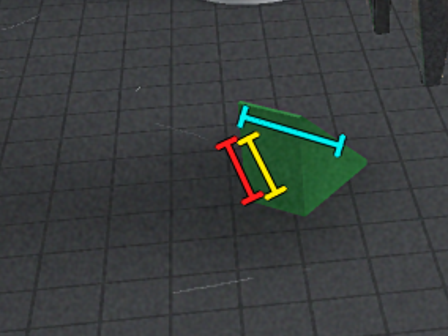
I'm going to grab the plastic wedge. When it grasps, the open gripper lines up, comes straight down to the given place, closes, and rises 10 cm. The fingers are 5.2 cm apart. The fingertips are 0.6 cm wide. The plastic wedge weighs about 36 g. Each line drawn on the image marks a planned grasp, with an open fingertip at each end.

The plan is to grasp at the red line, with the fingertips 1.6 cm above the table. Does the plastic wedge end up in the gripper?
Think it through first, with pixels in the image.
Open fingertips: [226, 143] and [252, 198]
Way in: clear.
The fingers overlap it by 3.1 cm from their tips.
They meet a corner or a slope.
That's too steep for friction to hold.
Answer: No
